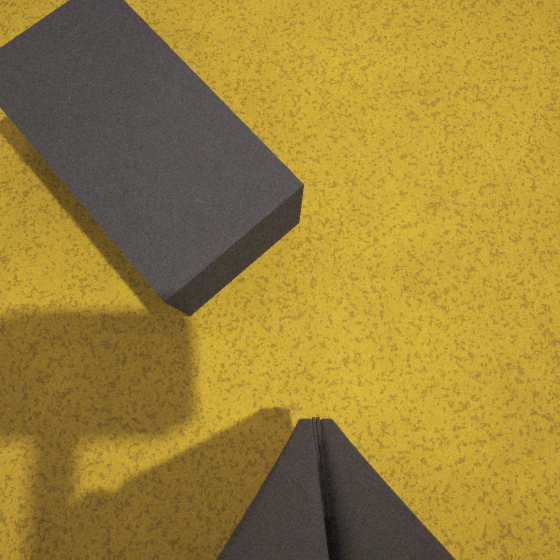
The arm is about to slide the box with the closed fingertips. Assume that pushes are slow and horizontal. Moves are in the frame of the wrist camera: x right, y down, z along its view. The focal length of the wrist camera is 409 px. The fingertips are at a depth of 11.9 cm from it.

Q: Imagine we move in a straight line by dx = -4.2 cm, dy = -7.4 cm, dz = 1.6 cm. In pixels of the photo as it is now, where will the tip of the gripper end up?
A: (184, 194)

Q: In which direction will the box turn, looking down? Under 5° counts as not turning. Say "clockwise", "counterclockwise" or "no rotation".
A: no rotation

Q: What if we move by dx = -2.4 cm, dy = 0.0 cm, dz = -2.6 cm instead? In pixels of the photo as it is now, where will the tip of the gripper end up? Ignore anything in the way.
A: (220, 481)

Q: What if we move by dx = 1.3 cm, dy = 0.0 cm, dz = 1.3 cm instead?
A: (351, 421)

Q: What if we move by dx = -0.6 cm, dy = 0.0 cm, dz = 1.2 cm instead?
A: (291, 421)
